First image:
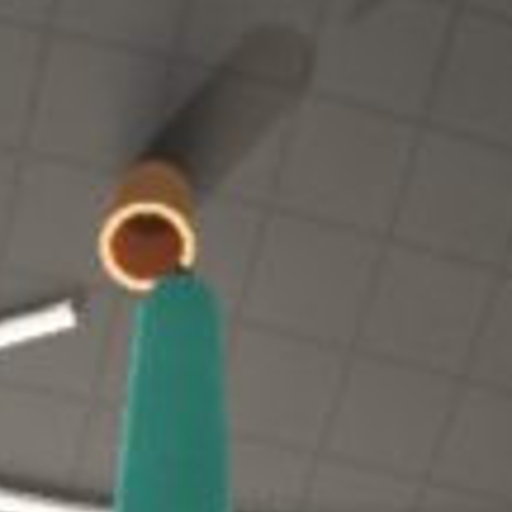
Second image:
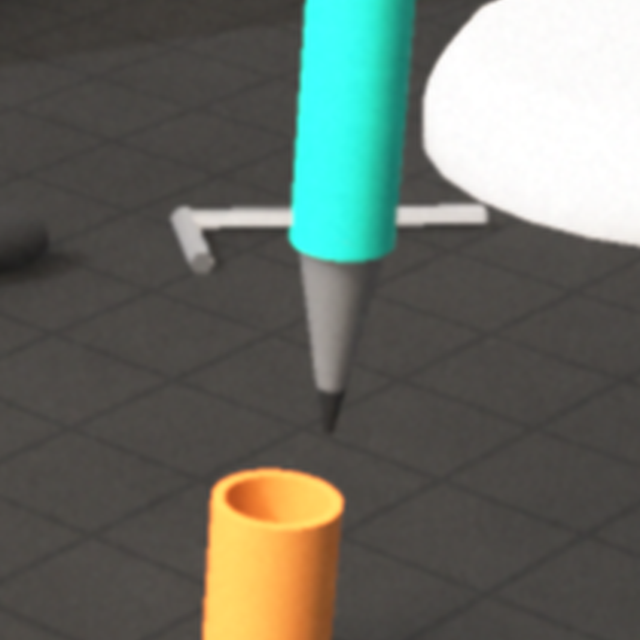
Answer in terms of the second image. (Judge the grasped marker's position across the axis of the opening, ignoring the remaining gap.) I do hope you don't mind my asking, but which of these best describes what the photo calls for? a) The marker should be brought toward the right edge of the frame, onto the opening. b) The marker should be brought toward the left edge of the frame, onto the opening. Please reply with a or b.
b

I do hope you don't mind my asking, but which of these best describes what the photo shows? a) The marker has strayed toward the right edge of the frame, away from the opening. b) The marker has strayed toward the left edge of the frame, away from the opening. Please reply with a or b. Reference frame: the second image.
a

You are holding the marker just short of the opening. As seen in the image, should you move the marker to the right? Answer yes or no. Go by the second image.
No

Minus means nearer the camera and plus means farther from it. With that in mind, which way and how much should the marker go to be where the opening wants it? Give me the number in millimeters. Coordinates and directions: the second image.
+2.4 mm
